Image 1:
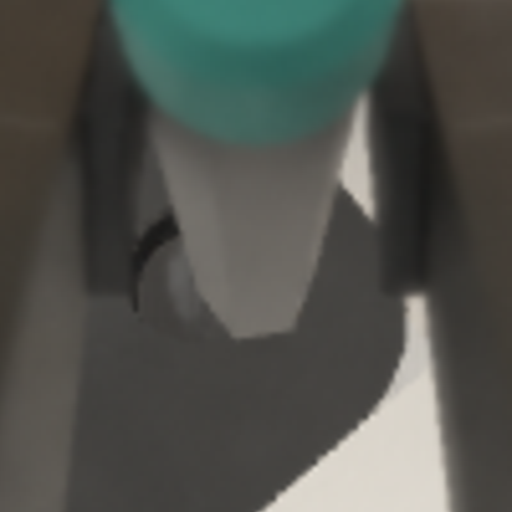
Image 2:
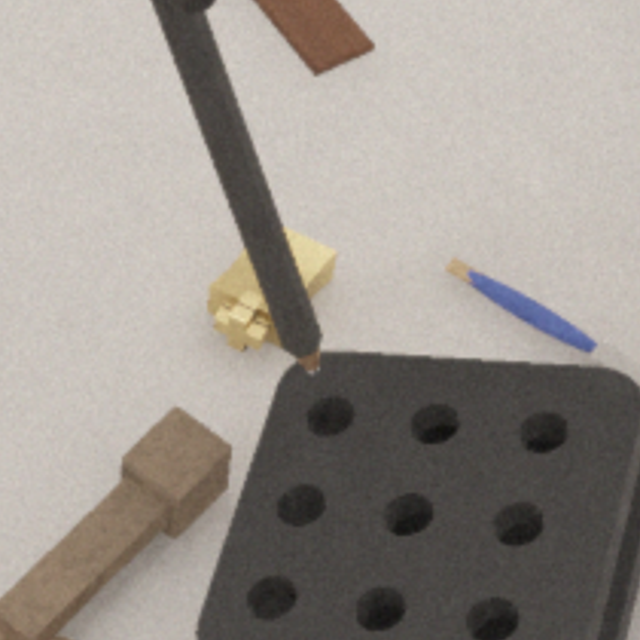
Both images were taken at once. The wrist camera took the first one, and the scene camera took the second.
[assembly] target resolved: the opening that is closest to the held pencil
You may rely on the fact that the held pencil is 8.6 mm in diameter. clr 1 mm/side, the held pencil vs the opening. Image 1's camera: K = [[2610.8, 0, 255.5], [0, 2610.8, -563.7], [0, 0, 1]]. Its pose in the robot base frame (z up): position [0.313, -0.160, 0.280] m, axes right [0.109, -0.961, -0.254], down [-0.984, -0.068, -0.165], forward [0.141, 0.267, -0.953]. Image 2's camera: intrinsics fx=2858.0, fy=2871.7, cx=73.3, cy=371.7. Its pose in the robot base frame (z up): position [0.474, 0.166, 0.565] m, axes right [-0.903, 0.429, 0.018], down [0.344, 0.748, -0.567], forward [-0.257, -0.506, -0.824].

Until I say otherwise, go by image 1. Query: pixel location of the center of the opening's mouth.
[190, 270]

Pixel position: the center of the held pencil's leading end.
[256, 292]

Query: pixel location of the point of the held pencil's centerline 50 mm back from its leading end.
[256, 232]

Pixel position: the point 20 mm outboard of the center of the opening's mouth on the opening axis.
[183, 248]

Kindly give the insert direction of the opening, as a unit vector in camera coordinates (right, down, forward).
[0.00, 0.37, 0.93]

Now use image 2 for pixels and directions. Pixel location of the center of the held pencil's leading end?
[315, 374]

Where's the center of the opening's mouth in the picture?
[329, 416]

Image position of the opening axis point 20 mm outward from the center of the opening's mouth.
[307, 355]

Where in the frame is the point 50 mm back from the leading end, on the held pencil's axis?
[255, 214]

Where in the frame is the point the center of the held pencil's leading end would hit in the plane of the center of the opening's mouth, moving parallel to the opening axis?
[323, 396]

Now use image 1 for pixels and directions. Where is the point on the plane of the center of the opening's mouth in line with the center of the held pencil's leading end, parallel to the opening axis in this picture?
[256, 298]

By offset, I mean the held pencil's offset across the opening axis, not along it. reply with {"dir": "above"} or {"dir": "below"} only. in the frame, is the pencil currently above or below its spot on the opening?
{"dir": "below"}
